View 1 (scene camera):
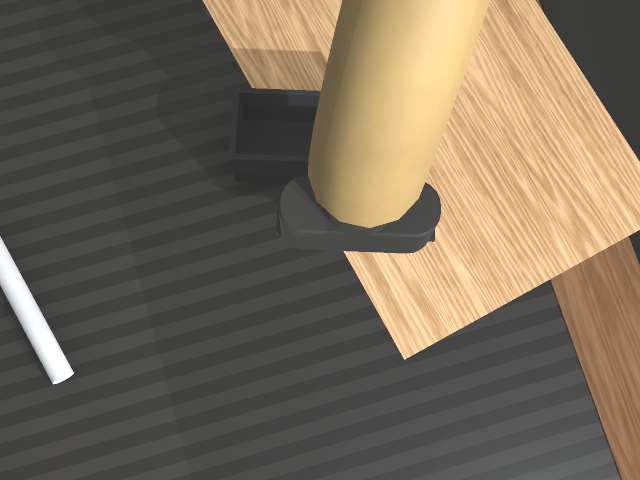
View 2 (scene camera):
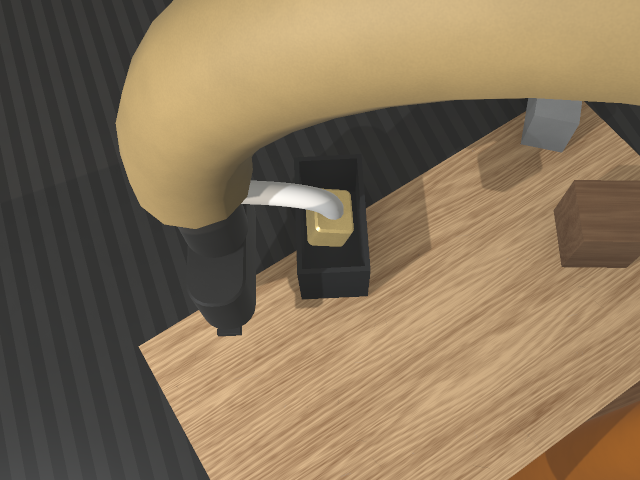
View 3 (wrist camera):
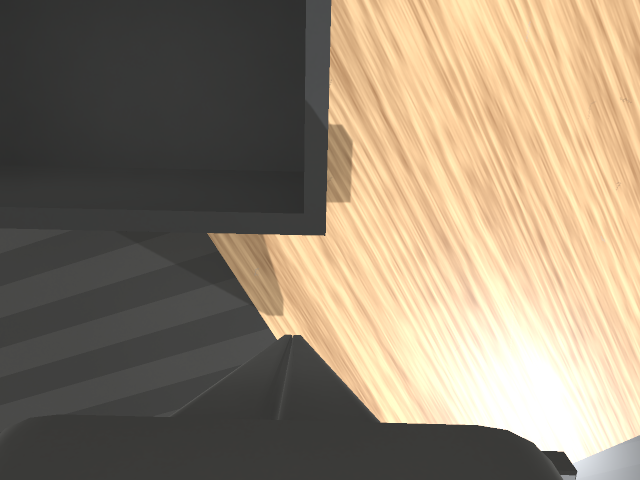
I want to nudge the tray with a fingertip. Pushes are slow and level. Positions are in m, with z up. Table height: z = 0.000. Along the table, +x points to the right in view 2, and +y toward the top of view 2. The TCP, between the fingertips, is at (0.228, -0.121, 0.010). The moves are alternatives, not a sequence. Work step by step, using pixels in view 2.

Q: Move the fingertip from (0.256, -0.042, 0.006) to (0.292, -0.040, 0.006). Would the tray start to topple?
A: Center of mass: (331, 229)
Path: (279, 205) to (319, 203)
The push is 0.006 m up, and the edge of the base is 0.032 m past the center of mass.
Tipping takes table friction over about 5.3, and most tables have less.
Answer: No

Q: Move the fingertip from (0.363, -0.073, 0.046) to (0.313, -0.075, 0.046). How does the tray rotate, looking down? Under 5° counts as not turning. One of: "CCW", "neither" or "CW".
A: Center of mass: (331, 229)
Path: (405, 215) to (344, 218)
The line of the push goes through the center of mass.
That leaves almost no lever to turn it.
Answer: neither
